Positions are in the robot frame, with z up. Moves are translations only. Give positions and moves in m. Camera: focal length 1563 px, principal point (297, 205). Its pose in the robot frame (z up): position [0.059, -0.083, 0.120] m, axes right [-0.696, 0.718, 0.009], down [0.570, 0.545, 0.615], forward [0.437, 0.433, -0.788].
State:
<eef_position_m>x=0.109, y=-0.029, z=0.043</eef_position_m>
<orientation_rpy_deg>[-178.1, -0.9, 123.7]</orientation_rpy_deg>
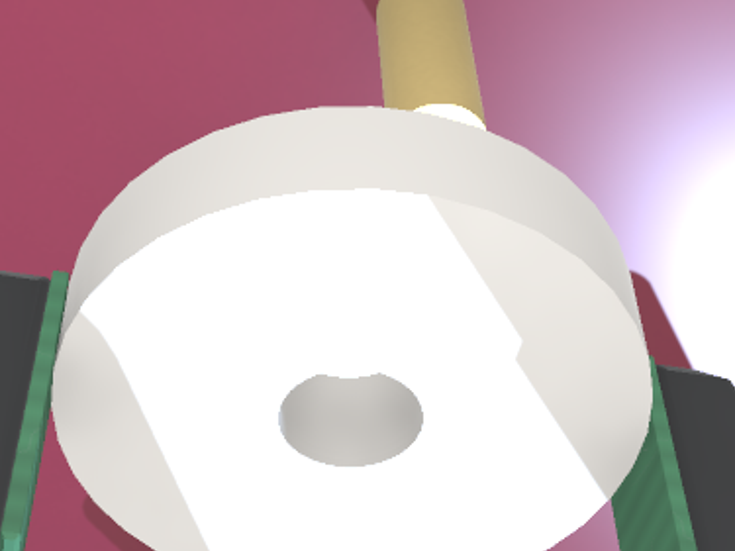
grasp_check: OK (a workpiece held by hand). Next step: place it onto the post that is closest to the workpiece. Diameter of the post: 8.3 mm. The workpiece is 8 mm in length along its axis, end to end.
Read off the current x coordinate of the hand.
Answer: 0.109 m
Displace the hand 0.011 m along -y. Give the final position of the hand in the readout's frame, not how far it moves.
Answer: x=0.109, y=-0.040, z=0.043
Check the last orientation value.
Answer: [-178.1, -0.9, 123.7]
